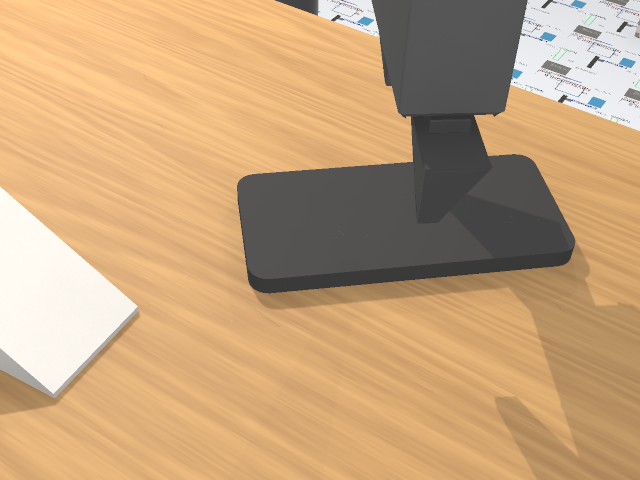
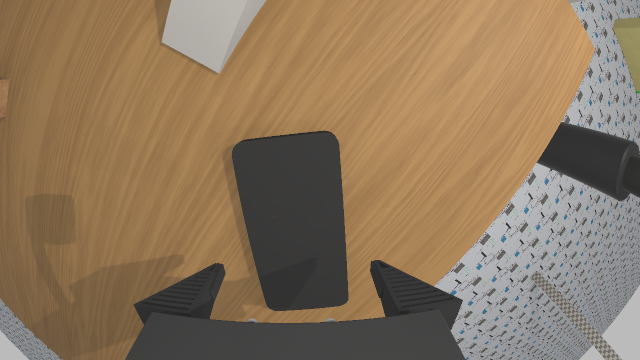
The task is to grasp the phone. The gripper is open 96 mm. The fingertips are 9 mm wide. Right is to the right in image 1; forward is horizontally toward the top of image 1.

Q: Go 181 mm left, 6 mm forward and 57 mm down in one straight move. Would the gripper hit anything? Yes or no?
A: Yes
